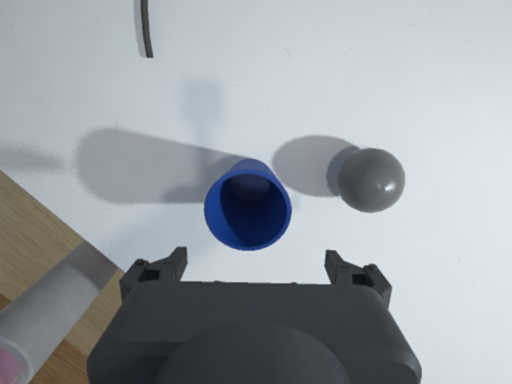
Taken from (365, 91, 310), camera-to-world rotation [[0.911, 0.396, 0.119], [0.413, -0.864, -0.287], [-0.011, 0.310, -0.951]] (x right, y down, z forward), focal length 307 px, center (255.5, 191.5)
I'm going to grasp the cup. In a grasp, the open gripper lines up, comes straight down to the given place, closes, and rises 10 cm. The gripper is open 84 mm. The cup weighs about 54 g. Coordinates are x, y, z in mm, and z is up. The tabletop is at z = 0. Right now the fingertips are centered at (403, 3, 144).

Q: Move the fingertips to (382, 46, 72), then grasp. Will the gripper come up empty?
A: Yes.

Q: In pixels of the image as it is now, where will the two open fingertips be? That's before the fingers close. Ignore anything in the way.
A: (201, 155) and (308, 157)

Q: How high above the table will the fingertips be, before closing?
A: 72 mm

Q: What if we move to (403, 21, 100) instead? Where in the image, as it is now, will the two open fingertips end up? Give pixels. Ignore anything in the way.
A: (209, 205) and (324, 207)

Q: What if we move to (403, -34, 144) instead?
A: (167, 302) and (297, 304)

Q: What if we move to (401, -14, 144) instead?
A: (174, 275) and (308, 278)

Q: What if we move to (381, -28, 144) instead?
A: (136, 281) and (269, 284)

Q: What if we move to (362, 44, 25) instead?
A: (189, 138) and (279, 140)

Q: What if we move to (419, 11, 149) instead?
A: (215, 258) and (357, 261)

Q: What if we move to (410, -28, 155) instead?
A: (175, 309) and (312, 312)

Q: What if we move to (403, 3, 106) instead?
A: (199, 228) and (314, 231)
